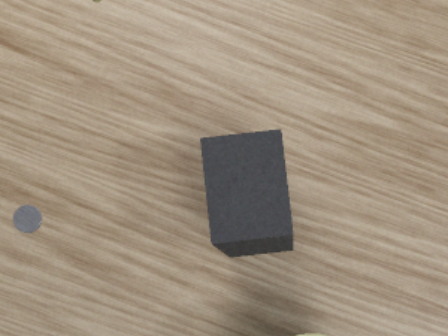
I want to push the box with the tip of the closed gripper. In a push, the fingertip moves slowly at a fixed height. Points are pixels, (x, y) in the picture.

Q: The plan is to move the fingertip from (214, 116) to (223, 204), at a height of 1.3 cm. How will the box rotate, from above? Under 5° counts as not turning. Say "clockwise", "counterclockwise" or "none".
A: counterclockwise
